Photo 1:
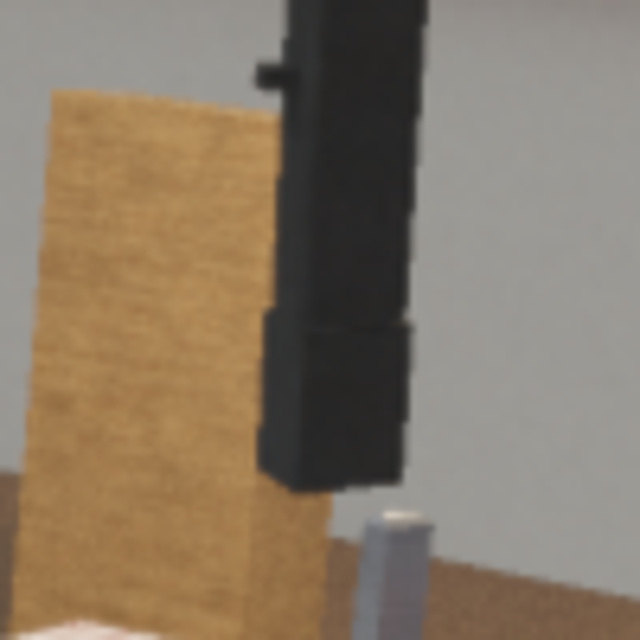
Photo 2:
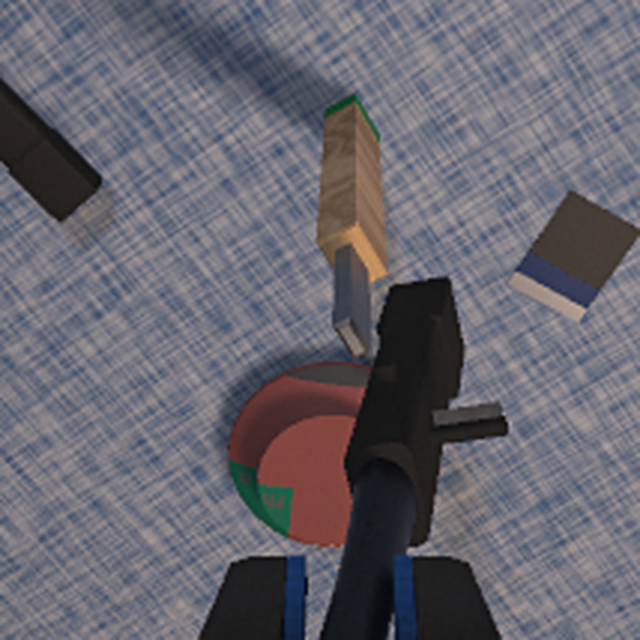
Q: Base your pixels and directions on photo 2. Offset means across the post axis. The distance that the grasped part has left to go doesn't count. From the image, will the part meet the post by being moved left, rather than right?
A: Yes
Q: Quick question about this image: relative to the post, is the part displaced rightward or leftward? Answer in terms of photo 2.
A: It's displaced rightward.
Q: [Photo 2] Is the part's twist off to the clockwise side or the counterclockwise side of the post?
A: clockwise
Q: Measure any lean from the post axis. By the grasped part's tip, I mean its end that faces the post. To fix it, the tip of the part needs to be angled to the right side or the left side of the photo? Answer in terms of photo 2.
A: It needs to be angled to the left side.
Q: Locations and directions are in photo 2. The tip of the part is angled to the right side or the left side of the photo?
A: It is angled to the right side.
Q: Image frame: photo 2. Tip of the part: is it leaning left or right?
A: Right.
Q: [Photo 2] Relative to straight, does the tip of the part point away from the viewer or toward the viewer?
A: away
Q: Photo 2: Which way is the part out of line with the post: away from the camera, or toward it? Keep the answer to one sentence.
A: It is out of line toward the camera.
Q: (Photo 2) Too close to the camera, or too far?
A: Too close.
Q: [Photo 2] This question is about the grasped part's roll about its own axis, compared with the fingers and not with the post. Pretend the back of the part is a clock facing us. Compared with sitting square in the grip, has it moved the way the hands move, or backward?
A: It has moved backward, 12.9°.
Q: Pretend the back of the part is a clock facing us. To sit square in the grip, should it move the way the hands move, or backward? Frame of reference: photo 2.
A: It should move the way the hands move, 12.9°.
